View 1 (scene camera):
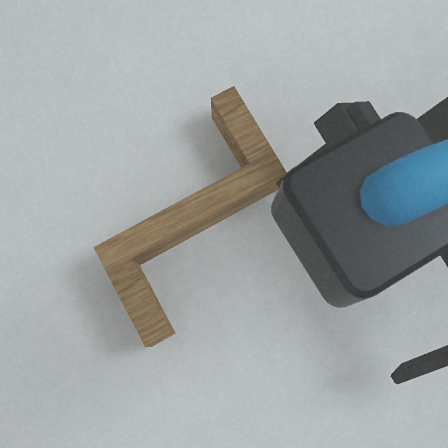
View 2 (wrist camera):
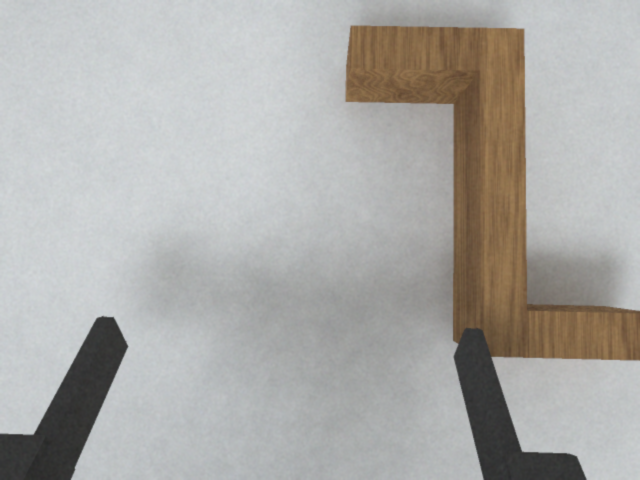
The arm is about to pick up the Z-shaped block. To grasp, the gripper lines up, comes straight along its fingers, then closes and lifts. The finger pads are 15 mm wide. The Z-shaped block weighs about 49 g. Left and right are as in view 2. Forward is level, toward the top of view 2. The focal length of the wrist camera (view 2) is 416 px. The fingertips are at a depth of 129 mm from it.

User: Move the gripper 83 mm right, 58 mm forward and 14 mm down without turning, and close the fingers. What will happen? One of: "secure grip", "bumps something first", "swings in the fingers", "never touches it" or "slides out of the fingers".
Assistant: secure grip
